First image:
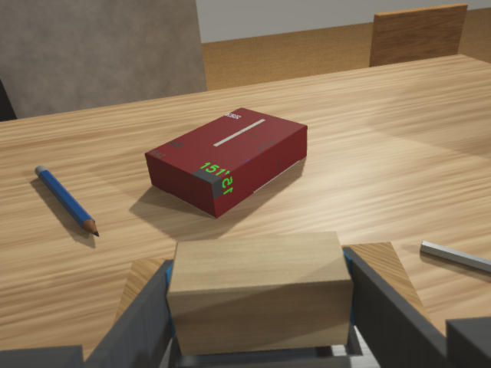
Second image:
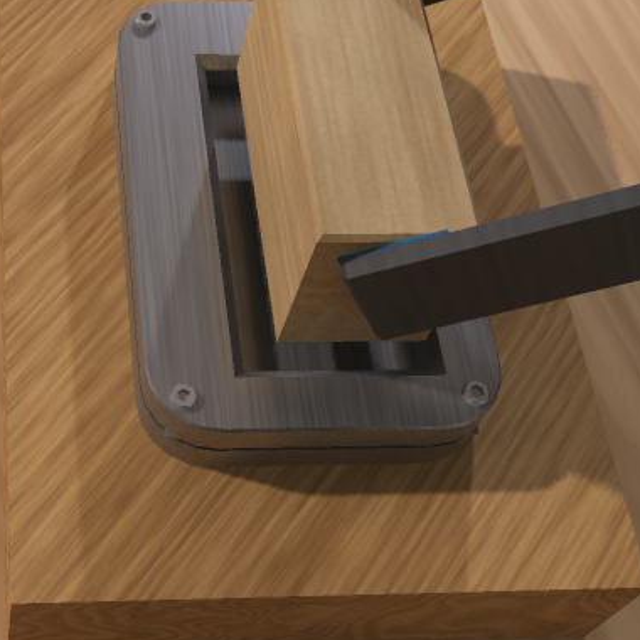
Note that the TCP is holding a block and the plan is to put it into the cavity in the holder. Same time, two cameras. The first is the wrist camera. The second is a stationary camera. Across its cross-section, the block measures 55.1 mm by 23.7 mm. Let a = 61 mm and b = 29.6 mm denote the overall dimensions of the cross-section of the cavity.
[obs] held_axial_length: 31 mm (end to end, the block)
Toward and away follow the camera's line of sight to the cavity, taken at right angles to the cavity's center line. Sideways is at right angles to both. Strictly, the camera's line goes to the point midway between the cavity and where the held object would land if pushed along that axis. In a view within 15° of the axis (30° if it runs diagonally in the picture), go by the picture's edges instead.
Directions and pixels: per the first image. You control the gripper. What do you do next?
It's lined up and straight, so push it straight in.
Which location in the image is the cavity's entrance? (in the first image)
(262, 320)
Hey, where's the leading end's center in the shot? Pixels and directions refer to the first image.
(262, 321)
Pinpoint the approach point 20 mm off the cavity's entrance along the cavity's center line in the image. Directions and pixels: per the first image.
(259, 281)
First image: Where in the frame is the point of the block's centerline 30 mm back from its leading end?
(257, 261)
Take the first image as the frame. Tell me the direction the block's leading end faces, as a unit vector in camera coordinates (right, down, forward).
[0.07, 0.84, 0.54]
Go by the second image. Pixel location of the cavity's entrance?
(311, 202)
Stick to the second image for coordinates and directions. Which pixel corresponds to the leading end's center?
(323, 198)
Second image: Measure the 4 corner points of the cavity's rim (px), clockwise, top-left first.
(206, 62), (367, 63), (431, 363), (246, 366)
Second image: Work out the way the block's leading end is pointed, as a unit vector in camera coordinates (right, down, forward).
[-0.06, 0.56, 0.83]
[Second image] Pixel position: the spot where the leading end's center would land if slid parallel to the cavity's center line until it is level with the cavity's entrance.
(322, 202)
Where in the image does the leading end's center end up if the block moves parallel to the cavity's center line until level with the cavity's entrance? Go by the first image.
(262, 324)
